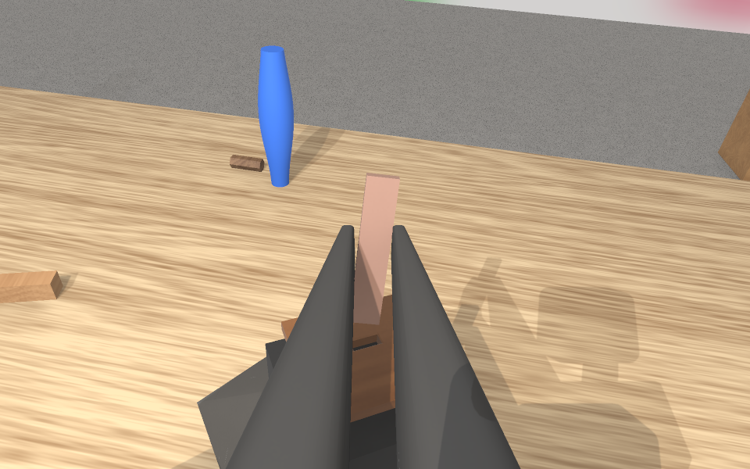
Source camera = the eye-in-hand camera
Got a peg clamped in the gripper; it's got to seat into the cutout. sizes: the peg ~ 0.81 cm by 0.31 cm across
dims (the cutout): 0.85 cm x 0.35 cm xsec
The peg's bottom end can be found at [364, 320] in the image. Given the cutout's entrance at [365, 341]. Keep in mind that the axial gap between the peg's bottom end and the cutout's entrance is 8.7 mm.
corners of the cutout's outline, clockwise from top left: [349, 341], [377, 333], [382, 342], [353, 350]
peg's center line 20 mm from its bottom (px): [373, 252]
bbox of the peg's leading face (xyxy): [349, 316, 379, 324]
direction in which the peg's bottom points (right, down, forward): [-0.12, 0.93, 0.34]
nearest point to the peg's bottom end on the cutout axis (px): [367, 319]
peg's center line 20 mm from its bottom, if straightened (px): [367, 263]
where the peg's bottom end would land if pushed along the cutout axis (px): [362, 342]
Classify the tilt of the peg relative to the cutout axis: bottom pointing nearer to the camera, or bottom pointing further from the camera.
nearer
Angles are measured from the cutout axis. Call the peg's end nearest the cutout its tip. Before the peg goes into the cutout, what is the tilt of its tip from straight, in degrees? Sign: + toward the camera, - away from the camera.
+16°
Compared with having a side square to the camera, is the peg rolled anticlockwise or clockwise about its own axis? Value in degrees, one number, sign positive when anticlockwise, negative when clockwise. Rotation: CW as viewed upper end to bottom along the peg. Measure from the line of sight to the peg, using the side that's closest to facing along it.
5
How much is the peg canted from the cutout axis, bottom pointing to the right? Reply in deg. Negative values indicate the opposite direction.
-3
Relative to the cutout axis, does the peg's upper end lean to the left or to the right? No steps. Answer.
right
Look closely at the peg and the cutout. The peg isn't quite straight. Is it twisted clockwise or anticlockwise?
clockwise
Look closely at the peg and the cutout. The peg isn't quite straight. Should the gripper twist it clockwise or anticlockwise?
anticlockwise
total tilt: 17°
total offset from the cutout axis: 1.0 mm
